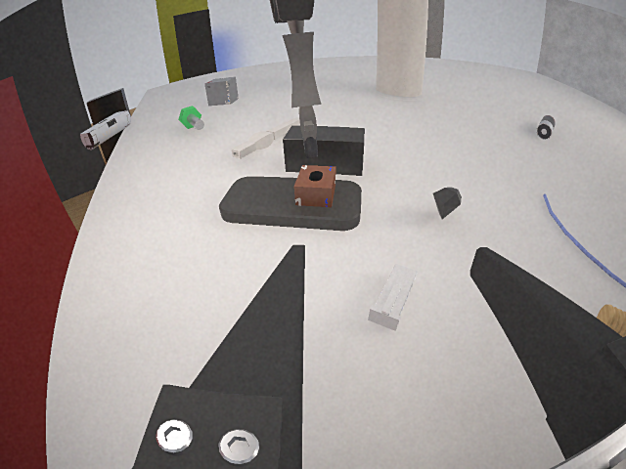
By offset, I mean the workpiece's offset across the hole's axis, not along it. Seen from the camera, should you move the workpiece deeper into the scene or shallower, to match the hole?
Shallower
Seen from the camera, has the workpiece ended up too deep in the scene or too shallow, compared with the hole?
Too deep
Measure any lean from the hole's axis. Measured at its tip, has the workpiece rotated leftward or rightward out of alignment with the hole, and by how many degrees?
Rightward, 4°
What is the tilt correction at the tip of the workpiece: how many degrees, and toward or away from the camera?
4° away from the camera
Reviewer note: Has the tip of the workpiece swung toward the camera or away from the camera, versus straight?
The tip has swung 4° toward the camera.
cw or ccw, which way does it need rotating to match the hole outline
cw
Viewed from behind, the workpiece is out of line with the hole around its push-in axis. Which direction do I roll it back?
Clockwise
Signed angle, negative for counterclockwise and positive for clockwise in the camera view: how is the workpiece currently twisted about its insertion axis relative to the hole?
-13°
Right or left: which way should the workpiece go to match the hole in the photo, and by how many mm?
Right, 1.9 mm
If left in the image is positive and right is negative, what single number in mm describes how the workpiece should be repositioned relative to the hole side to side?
-1.9 mm
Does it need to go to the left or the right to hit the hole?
right
